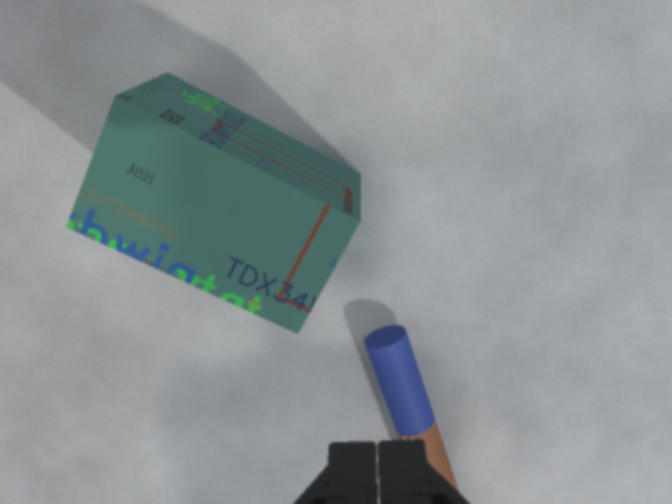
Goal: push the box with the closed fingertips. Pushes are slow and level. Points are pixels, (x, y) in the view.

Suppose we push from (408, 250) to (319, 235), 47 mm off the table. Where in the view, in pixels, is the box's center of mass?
(229, 197)

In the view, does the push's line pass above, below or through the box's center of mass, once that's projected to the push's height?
Through it

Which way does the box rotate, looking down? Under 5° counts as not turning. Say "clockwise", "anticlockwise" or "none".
none
